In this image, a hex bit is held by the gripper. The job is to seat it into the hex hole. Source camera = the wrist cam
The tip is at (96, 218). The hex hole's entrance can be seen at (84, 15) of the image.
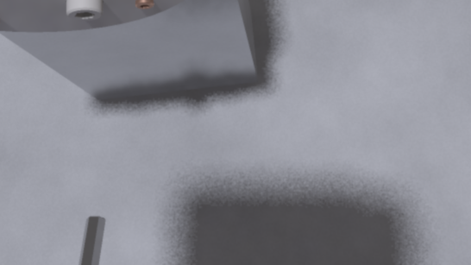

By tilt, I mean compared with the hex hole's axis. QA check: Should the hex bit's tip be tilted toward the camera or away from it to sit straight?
The tip should be tilted 13° toward the camera.

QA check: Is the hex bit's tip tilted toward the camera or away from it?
The tip is tilted 13° away from the camera.

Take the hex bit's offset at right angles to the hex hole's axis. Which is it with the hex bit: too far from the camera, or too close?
Too far from the camera, 8 mm.

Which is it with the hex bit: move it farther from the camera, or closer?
Move it closer to the camera, 8 mm.

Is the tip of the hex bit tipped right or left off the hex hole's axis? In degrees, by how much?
right, 10 degrees

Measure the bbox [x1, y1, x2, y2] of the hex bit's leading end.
[86, 215, 105, 220]

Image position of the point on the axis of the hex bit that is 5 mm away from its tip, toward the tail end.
(92, 242)

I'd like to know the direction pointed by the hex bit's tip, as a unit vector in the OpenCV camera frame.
[0.00, -0.83, 0.56]

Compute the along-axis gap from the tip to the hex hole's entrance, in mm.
42 mm

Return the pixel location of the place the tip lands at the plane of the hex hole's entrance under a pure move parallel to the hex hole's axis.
(93, 27)

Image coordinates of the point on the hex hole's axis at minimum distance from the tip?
(87, 216)
